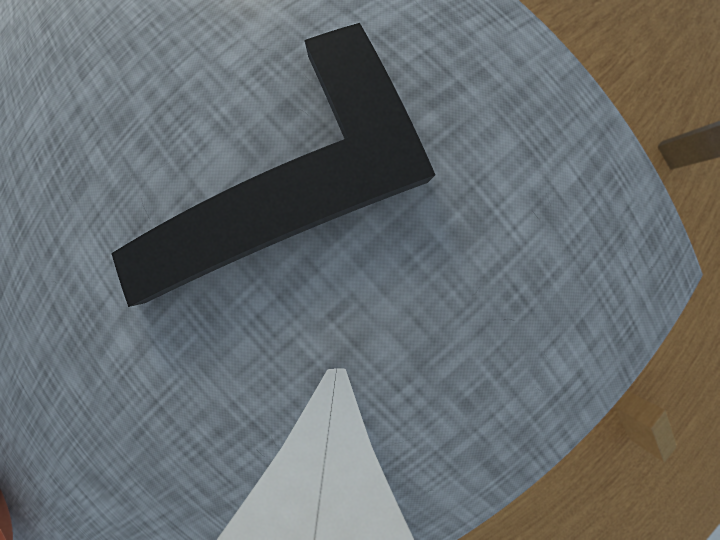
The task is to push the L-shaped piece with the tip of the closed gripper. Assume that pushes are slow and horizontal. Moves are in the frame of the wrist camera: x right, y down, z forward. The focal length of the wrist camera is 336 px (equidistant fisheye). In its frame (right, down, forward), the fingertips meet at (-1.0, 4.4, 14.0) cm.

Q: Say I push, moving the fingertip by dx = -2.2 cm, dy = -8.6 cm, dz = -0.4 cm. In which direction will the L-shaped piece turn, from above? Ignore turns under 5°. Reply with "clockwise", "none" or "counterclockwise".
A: none

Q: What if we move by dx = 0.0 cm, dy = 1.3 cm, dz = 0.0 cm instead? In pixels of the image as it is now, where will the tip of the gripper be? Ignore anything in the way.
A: (337, 399)
